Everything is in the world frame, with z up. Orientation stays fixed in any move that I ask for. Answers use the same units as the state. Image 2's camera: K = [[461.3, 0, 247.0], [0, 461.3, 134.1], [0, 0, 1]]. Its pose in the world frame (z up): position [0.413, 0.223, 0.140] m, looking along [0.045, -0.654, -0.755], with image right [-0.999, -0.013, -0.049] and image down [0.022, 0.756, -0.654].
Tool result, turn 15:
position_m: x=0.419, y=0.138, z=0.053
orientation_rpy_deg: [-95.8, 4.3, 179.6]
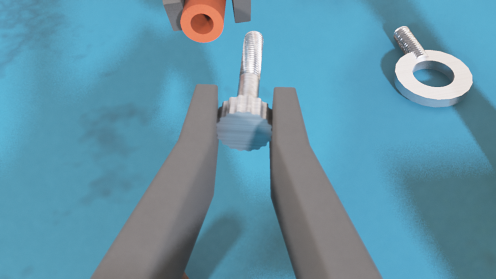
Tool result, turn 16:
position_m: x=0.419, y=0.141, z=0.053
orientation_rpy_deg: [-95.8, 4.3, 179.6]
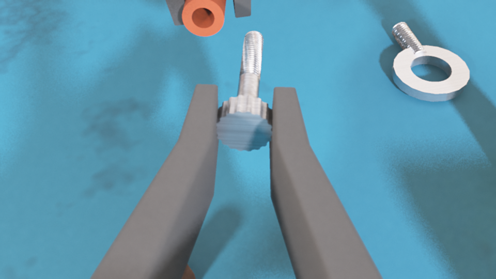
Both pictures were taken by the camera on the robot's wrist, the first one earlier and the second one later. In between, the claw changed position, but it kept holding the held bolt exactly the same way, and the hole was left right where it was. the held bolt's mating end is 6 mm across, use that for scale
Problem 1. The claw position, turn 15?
x=0.419, y=0.138, z=0.053
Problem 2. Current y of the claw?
0.141
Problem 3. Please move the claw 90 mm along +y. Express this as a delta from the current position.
x=0.000, y=0.090, z=0.000
